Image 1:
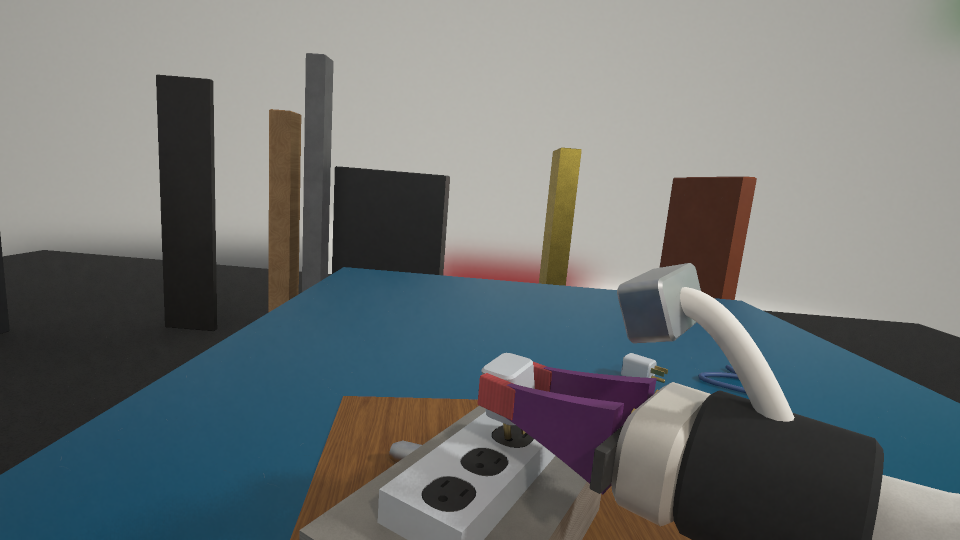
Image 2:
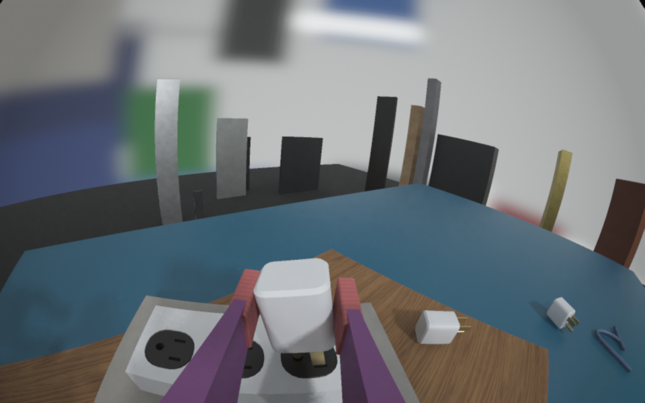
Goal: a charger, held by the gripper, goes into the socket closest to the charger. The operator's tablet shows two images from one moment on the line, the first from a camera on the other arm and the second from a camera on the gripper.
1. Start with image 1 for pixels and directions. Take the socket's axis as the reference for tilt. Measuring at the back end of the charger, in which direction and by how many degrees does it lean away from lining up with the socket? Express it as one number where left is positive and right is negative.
+9.1°
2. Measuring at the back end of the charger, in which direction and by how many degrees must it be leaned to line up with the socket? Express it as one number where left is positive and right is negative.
-9.1°
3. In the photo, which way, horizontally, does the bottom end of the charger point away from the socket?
Right
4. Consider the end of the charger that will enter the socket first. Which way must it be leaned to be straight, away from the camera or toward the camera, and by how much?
Toward the camera, 7.7°
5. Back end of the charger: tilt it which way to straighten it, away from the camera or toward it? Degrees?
Away from the camera, 7.7°
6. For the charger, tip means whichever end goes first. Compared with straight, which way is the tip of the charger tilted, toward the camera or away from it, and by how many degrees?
Away from the camera, 7.7°
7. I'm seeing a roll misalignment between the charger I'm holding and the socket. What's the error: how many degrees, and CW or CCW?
8.3° CW
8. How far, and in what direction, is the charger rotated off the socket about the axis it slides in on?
8.3 degrees clockwise
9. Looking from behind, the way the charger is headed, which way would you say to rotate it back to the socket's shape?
Counterclockwise.
